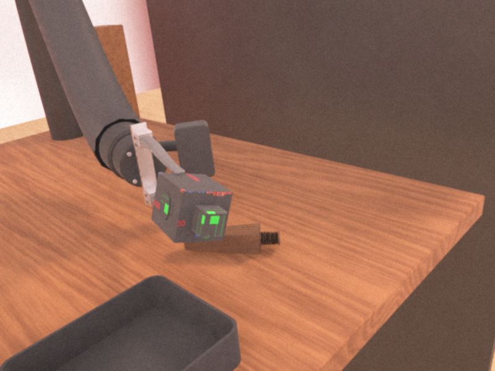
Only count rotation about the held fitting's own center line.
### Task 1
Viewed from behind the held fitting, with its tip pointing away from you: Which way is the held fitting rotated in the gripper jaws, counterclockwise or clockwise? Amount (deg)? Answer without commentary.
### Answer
19° counterclockwise

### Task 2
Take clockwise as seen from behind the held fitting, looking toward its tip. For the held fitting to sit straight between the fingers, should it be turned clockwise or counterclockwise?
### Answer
Clockwise

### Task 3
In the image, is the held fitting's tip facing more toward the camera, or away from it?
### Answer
Toward

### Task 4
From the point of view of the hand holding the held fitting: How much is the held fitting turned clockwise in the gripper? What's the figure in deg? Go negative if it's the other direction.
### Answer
-19

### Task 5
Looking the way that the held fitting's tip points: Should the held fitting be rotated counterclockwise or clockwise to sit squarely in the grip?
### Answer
Clockwise
